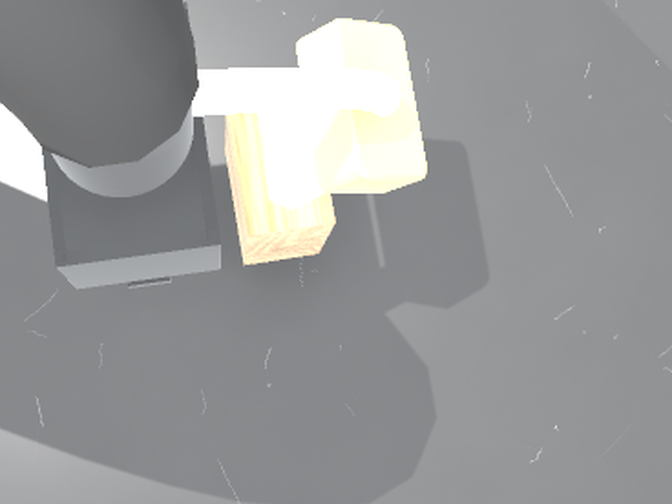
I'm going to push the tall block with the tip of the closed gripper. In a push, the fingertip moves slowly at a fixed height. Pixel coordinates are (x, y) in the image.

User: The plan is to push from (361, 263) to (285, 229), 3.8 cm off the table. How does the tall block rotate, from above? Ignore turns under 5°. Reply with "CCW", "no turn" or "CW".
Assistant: CW
